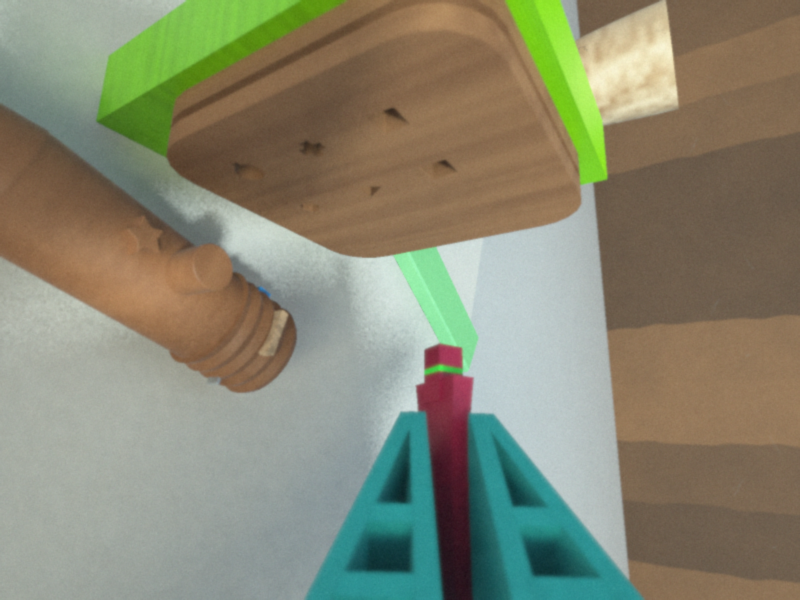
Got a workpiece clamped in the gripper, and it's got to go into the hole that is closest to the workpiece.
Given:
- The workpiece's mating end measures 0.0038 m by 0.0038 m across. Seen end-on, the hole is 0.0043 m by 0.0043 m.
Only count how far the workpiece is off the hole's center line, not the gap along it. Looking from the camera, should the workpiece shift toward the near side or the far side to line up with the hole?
Near side
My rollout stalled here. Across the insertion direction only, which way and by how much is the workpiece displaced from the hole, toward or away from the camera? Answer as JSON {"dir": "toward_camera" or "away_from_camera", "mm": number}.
{"dir": "away_from_camera", "mm": 1.1}
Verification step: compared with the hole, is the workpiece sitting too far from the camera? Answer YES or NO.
YES
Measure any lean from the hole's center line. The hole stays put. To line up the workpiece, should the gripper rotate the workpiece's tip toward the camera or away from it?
Rotate the tip 6° toward the camera.
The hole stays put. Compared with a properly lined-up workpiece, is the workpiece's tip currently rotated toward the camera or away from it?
The tip is rotated 6° away from the camera.
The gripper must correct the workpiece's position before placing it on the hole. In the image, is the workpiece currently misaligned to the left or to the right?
To the right
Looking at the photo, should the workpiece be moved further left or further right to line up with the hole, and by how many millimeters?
Further left, 0.7 mm
